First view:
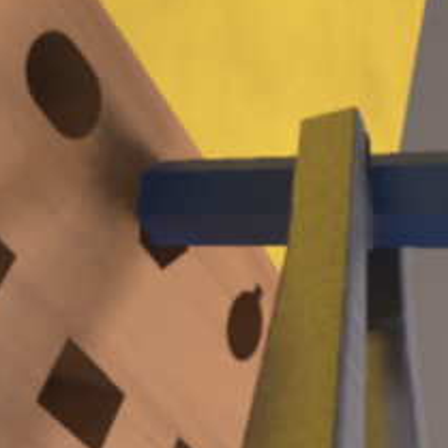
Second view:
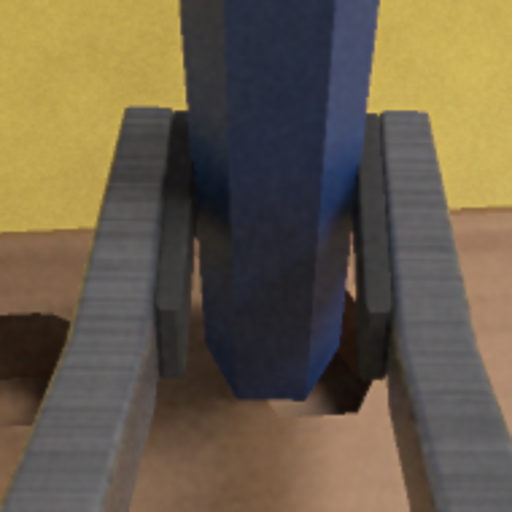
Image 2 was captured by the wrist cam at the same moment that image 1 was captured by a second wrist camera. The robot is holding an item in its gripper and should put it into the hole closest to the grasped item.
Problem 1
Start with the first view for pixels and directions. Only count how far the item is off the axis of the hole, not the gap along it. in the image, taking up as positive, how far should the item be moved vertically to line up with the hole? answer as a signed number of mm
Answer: -3.5 mm

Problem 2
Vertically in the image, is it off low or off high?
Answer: High

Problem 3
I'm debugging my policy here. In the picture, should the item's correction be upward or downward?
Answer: Downward

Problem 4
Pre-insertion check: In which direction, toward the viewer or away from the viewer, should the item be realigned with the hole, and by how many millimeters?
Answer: Away from the viewer, 3.6 mm

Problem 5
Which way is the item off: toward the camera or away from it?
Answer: Toward the camera, 3.6 mm.

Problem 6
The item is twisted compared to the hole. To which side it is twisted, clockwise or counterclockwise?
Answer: Clockwise

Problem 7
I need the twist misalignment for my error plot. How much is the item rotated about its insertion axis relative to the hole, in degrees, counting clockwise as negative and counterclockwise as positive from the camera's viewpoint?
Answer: -4°

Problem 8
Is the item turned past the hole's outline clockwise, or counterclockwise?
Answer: clockwise
